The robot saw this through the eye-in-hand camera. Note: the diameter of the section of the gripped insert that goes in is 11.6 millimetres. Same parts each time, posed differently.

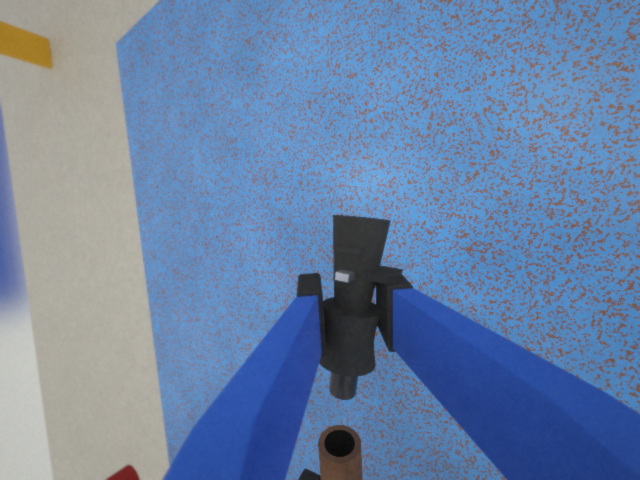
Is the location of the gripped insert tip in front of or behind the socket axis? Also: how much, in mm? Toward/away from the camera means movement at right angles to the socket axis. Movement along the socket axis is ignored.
3.4 mm behind
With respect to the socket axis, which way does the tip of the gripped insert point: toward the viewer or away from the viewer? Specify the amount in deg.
7° toward

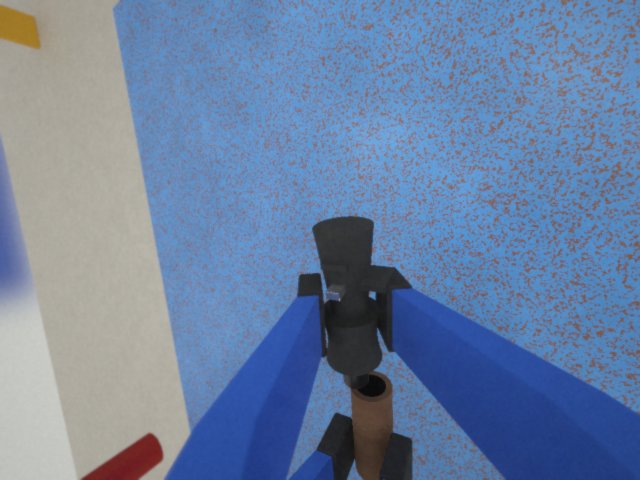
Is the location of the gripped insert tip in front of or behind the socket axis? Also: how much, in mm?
2.6 mm behind
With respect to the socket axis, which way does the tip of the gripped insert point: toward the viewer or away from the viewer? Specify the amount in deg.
4° away

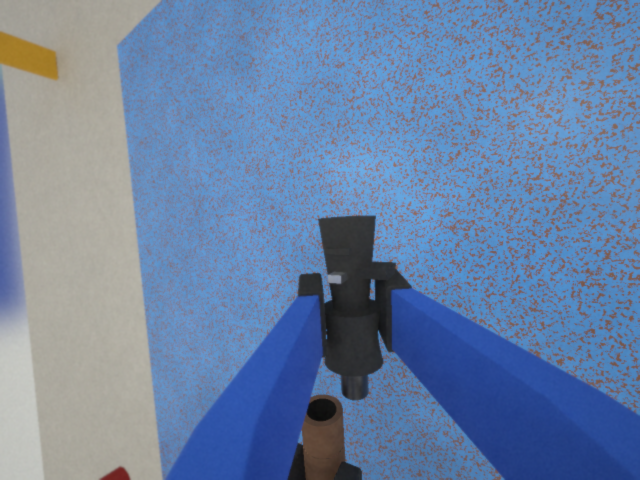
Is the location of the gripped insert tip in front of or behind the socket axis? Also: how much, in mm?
1.0 mm in front
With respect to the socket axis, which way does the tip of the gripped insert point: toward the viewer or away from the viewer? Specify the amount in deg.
5° toward
